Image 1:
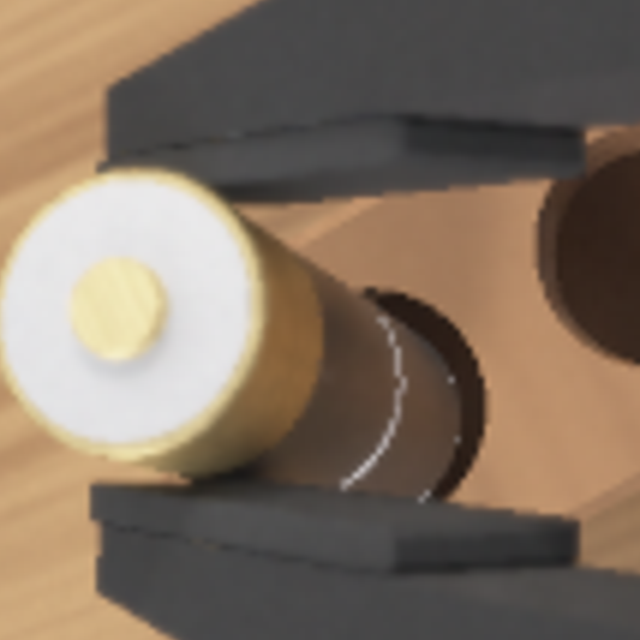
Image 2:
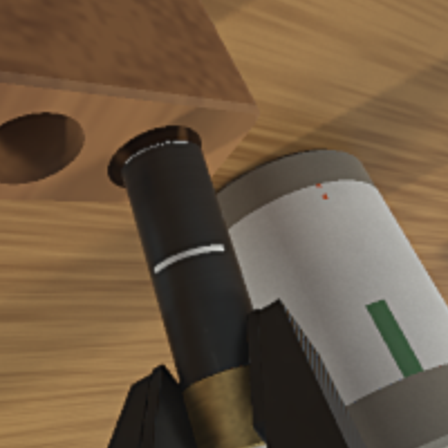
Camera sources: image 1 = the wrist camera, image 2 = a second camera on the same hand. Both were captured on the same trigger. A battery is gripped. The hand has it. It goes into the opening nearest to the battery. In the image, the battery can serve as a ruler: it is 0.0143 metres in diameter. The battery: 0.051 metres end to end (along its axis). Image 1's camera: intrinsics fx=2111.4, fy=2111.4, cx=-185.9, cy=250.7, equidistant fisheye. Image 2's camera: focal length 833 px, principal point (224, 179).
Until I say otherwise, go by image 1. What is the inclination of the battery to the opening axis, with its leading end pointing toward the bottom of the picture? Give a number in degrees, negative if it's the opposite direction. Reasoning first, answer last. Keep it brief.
Leading end at (363, 420)
50 mm back along its center line: (123, 310)
If it were straight, that would be at (189, 453)
The difference has a component of 143.2 px toward the top of the picture
At about 20.7 px/mm, that's 143.2 / 20.7 = 6.9 mm
Its back end leans asin(6.9 / 50) = 8° that way, so its leading end points toward the bottom of the picture
Answer: 8
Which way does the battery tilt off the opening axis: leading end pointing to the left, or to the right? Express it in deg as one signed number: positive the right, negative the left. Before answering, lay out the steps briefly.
Leading end at (363, 420)
50 mm back along its center line: (123, 310)
If it were straight, that would be at (189, 453)
The difference has a component of 68.9 px to the left
At about 19.89 px/mm, that's 68.9 / 19.89 = 3.5 mm
Its back end leans asin(3.5 / 50) = 4° that way, so its leading end points to the right
Answer: 4
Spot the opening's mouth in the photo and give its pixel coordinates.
(369, 408)
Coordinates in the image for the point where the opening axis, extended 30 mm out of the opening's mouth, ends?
(283, 422)
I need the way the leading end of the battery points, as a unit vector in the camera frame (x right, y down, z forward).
[0.47, 0.18, 0.86]
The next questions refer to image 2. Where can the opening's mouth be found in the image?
(155, 158)
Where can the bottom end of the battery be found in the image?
(161, 161)
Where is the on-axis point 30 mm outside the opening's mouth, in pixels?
(221, 308)
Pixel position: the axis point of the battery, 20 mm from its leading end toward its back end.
(194, 268)
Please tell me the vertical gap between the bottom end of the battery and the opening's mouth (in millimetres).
1.1
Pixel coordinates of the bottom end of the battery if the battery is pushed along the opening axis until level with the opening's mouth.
(159, 156)
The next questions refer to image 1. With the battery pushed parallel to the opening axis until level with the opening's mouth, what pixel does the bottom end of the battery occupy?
(366, 420)
